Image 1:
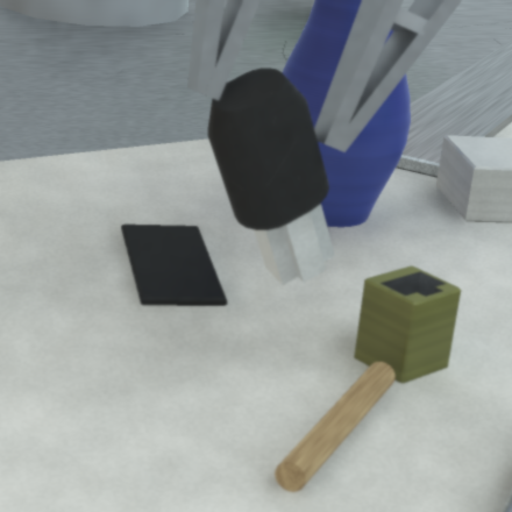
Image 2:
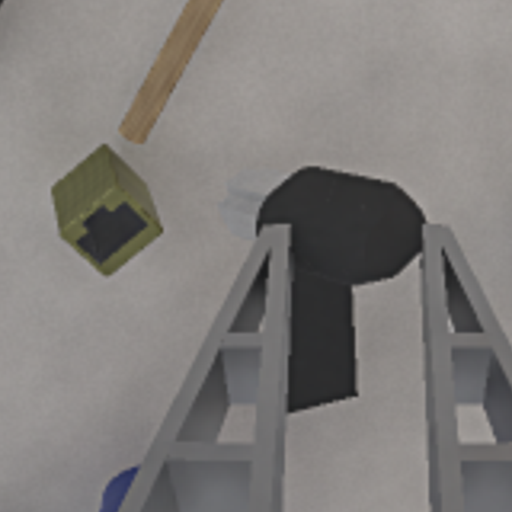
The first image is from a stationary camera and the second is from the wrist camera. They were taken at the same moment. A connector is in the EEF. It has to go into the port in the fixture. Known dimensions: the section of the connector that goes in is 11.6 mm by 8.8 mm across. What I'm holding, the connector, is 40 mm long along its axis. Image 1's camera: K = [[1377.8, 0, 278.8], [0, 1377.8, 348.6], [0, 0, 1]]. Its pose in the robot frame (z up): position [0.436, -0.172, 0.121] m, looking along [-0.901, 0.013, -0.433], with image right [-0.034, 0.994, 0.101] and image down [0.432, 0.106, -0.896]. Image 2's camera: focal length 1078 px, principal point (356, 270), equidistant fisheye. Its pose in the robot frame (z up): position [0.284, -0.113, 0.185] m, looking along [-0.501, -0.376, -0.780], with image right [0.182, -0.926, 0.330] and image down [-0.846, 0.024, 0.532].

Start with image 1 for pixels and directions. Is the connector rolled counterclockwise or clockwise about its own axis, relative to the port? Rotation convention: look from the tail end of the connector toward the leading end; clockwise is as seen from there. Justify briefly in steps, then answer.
Across its leading end, its midline runs from (274, 277) to (326, 248)
Matched to the port, that would run from (279, 280) to (321, 245)
So it's rolled about 14° clockwise
So: Clockwise
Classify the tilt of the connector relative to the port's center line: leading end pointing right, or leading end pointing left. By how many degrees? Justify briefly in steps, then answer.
Leading end at (300, 263)
30 mm back along its center line: (262, 135)
If it were straight, that would be at (318, 108)
The difference has a component of 49.4 px left
At about 5.66 px/mm, that's 49.4 / 5.66 = 8.7 mm
Its tail end leans asin(8.7 / 30) = 17° that way, so its leading end points right
So: Right, 17°
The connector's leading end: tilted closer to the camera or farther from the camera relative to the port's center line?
Farther
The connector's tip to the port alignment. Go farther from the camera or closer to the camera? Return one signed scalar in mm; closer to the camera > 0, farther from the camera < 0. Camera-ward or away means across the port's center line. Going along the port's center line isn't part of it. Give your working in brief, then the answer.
Image 1: leading end at (300, 263), port at (413, 283)
Image 2: leading end at (246, 200), port at (112, 233)
Let g be the gap along the axis, d the offset away from image 1's camera, and s the offset to the right in image 1
s ≈ -22.0 mm
In image 1 it looks 0.6 mm out along the axis: 0.93 g + 0.38 d + 0.02 s = 0.6
In image 2 it looks 1.0 mm out along the axis: 0.52 g + 0.79 d - 0.31 s = 1.0
Solving: g = 5.6 mm, d = -11.1 mm
So: -11.1
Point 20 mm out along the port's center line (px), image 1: (428, 187)
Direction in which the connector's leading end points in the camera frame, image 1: [0.23, 0.70, 0.68]
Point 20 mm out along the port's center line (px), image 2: (129, 294)
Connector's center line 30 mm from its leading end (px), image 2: (354, 229)
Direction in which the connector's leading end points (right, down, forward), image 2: [-0.64, -0.20, 0.74]
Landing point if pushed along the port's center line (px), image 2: (238, 185)
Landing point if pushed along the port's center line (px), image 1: (297, 290)
